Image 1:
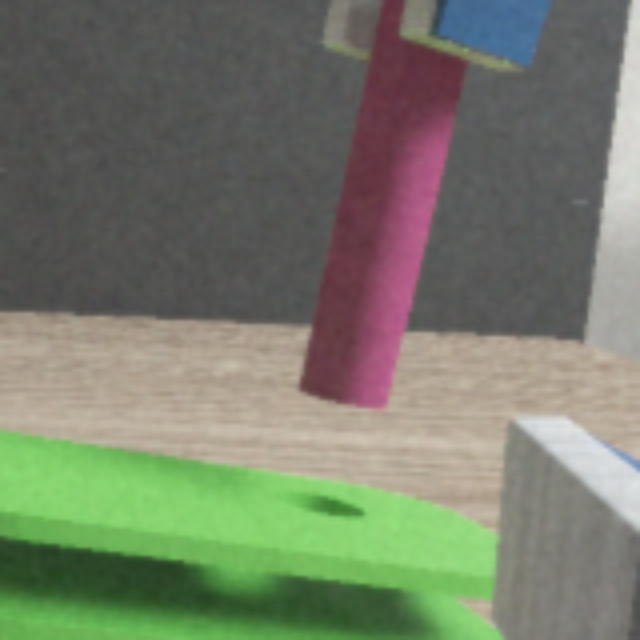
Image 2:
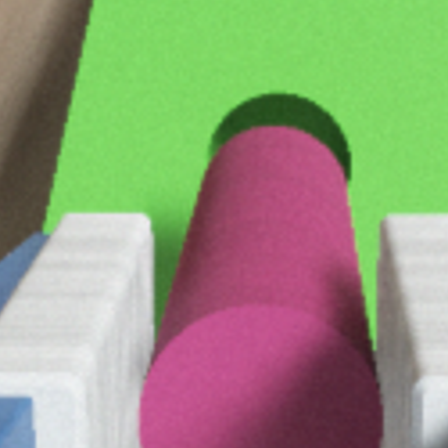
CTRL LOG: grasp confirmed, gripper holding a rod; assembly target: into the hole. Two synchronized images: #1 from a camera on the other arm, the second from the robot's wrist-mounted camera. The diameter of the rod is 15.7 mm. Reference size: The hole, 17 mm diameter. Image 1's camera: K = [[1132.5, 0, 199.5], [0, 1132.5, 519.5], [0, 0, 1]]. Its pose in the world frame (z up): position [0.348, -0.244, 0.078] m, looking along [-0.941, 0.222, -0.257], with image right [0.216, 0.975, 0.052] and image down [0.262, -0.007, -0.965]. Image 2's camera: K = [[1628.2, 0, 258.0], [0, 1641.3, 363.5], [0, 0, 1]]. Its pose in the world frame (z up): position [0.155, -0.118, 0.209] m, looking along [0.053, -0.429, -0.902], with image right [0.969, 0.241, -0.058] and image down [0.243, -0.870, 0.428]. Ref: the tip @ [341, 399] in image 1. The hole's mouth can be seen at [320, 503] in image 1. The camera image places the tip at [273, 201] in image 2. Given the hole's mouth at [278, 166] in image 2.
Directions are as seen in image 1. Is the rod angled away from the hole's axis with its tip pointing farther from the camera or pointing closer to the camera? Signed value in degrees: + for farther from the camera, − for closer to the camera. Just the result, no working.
0
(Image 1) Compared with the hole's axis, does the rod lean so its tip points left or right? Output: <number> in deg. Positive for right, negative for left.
0
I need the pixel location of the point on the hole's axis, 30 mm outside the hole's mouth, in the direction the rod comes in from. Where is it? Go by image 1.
[357, 337]
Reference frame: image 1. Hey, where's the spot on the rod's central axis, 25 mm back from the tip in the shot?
[374, 255]
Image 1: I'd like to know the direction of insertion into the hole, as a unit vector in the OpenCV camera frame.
[-0.19, 0.96, 0.22]
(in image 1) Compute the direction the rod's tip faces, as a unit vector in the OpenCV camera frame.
[-0.19, 0.96, 0.22]
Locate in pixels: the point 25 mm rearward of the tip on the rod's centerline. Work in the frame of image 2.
[270, 258]
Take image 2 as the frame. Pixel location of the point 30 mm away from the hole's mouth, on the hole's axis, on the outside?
[275, 223]
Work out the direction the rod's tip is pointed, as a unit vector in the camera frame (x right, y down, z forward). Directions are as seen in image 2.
[0.02, -0.30, 0.95]
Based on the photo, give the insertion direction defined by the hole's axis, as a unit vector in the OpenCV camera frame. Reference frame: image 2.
[0.02, -0.30, 0.95]
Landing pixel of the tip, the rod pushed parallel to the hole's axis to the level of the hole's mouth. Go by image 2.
[275, 167]
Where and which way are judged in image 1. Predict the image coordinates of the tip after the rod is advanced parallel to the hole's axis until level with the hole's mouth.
[318, 503]
